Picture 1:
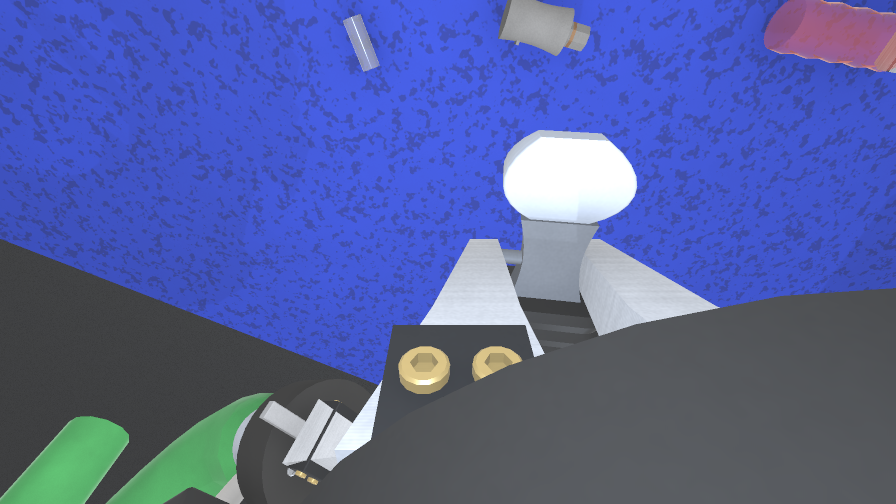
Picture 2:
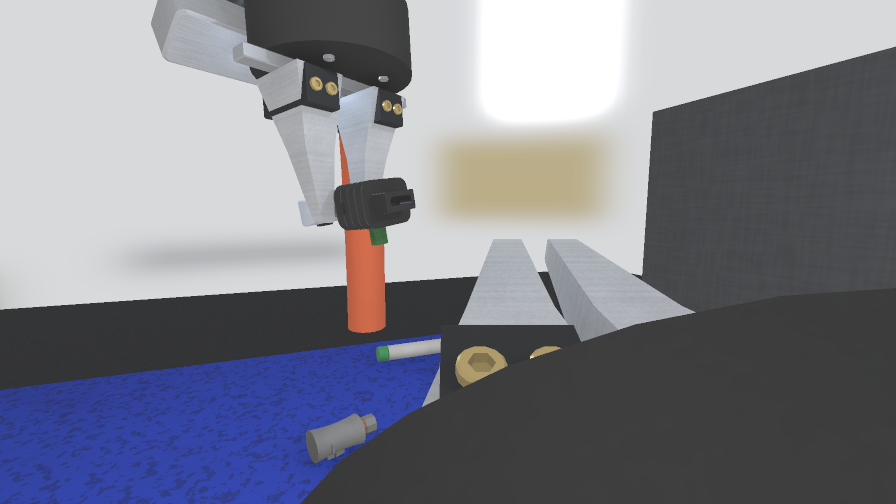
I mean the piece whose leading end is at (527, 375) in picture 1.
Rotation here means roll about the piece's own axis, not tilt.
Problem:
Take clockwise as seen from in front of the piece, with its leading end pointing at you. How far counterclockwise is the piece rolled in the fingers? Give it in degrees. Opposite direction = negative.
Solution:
8
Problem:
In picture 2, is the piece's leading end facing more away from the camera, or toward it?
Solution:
Toward
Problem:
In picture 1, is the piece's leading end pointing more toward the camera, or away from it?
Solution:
Away
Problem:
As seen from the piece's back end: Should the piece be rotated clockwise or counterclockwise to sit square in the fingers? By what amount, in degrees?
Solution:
8° counterclockwise
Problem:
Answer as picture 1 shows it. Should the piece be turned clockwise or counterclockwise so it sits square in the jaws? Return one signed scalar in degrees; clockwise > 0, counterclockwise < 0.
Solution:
-8
